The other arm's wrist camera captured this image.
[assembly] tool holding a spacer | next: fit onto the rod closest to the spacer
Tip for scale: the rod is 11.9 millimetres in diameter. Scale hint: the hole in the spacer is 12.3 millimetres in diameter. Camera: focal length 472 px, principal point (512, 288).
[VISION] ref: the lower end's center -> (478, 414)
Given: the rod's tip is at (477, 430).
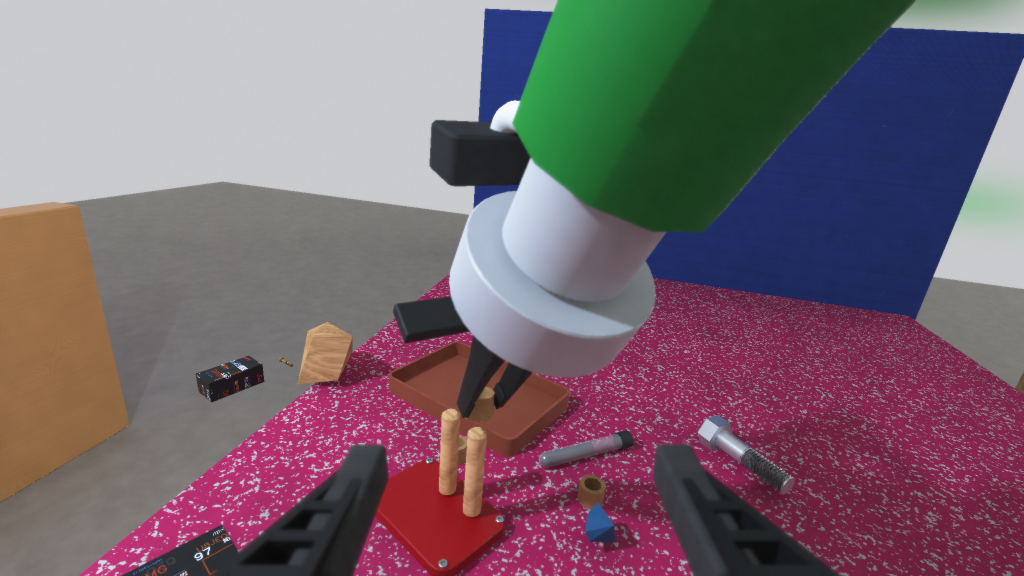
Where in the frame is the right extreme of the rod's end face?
(484, 431)
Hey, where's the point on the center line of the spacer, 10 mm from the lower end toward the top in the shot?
(478, 399)
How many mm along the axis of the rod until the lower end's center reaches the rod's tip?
11.7 mm
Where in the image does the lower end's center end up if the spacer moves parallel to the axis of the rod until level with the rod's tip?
(477, 430)
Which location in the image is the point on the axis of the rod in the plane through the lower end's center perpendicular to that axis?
(478, 414)
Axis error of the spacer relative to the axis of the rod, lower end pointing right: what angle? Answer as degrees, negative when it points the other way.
3
